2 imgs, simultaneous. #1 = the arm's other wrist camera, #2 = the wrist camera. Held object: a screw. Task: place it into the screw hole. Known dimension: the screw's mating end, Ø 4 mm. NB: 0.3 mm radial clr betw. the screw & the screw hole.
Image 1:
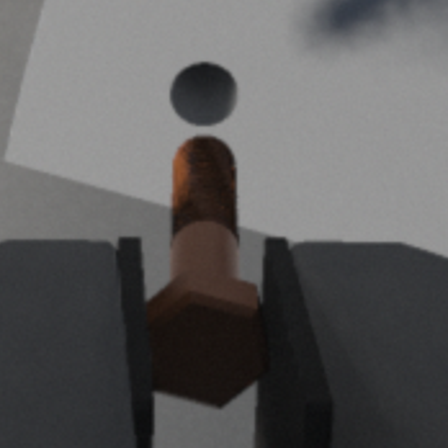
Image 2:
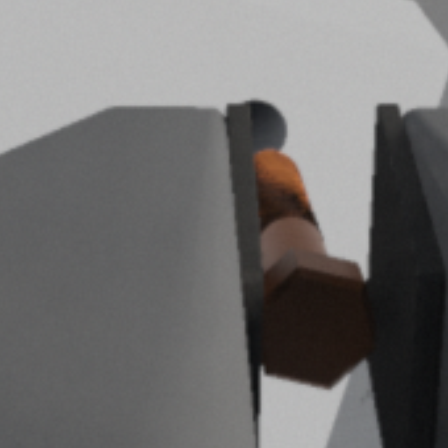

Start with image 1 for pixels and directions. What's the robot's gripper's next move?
It's lined up and straight, so slide it straight in.
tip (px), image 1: (204, 162)
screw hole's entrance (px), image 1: (204, 94)
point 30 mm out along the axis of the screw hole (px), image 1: (204, 302)
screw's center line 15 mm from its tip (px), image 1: (204, 271)
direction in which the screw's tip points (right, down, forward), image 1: [0.05, -0.50, 0.87]
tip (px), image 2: (269, 178)
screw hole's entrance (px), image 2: (253, 132)
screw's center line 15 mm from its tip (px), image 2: (295, 264)
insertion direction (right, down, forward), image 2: [-0.06, -0.35, 0.94]
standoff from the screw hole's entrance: 10.8 mm
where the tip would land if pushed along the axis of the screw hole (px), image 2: (253, 127)
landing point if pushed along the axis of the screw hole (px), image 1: (204, 98)
